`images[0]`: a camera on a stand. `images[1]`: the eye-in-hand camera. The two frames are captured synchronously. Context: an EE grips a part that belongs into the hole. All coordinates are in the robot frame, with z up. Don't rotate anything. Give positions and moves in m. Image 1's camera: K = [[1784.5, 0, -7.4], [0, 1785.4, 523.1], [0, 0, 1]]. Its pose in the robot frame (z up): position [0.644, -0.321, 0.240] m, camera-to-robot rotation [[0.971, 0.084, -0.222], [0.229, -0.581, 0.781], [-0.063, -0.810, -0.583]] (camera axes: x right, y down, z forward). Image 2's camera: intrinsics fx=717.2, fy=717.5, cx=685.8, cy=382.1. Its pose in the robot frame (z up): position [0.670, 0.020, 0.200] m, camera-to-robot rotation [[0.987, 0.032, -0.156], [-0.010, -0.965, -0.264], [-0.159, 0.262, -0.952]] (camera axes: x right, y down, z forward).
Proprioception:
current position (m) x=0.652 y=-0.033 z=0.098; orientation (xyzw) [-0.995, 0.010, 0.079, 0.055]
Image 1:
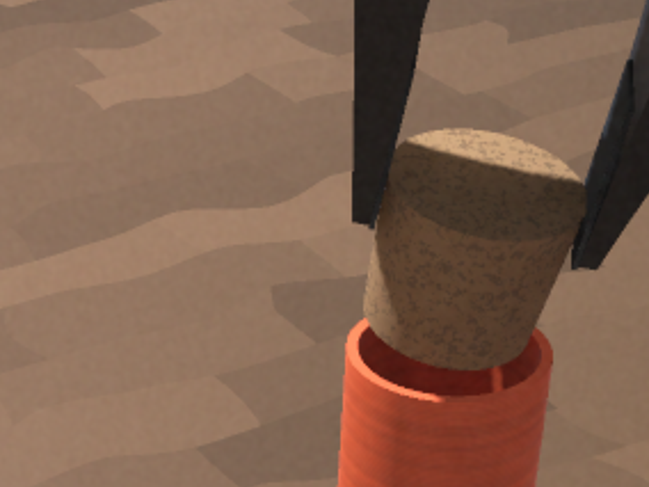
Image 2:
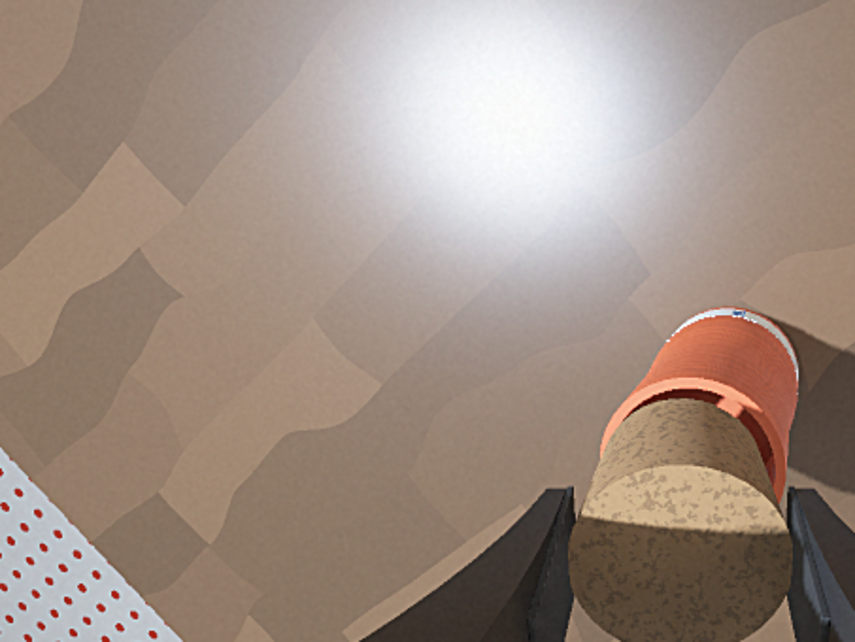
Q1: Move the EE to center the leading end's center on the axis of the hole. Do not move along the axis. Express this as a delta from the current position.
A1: x=0.001 y=-0.001 z=0.000

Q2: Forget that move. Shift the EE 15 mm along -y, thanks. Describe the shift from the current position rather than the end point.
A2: x=0.000 y=-0.015 z=0.000
